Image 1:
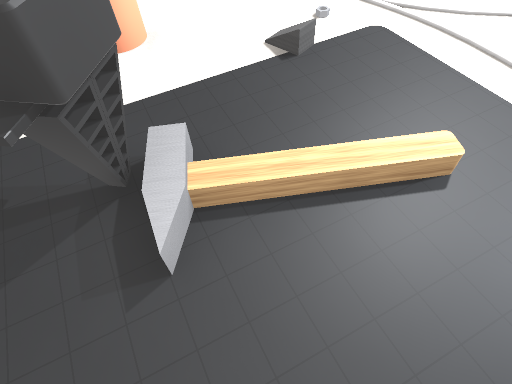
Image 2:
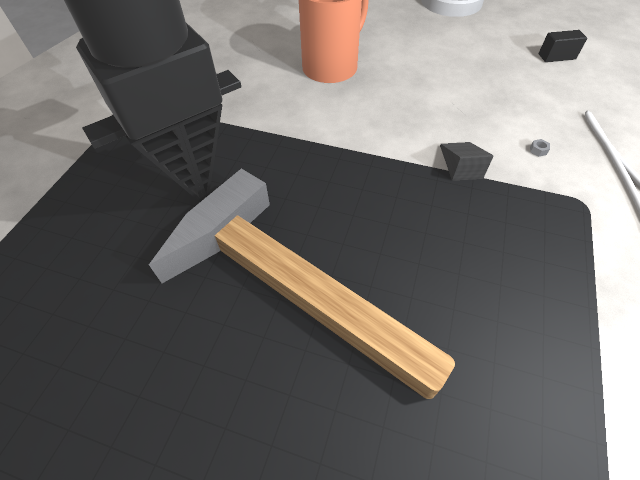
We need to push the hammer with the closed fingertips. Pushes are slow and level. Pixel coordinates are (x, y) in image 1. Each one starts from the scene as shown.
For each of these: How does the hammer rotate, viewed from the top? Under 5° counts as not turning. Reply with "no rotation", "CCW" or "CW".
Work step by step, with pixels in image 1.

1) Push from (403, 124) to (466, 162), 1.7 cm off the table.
Center of mass: (186, 179)
Looking along the push, its line passes 17.1 cm left of the center of mass.
Pushing on the left turns it clockwise.
Answer: CW

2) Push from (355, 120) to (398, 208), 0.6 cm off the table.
Center of mass: (186, 179)
Looking along the push, its line passes 15.2 cm left of the center of mass.
Pushing on the left turns it clockwise.
Answer: CW
